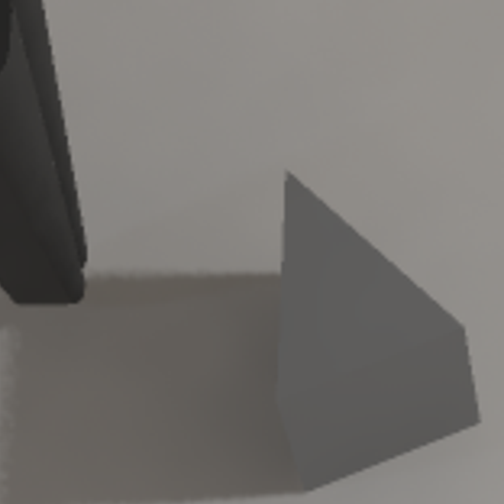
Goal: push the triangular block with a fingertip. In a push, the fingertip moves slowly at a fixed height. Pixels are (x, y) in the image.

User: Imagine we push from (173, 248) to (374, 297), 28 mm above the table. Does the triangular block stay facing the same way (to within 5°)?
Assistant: No.
